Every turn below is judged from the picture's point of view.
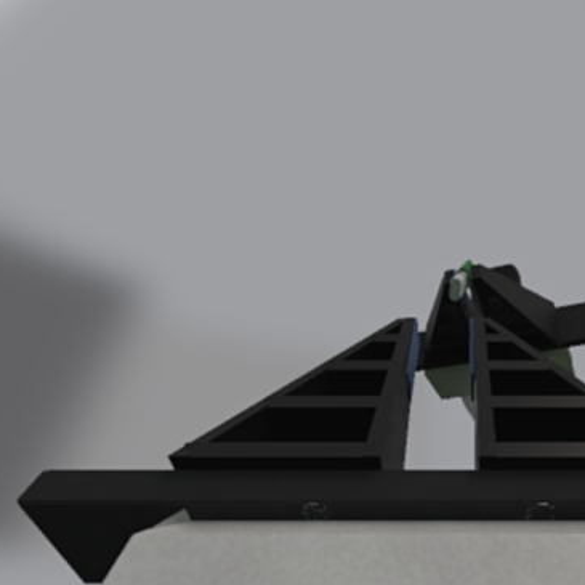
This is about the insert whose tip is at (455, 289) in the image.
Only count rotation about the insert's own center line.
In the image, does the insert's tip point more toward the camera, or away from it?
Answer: Toward

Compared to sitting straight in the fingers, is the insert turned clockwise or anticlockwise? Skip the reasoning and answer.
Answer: Clockwise
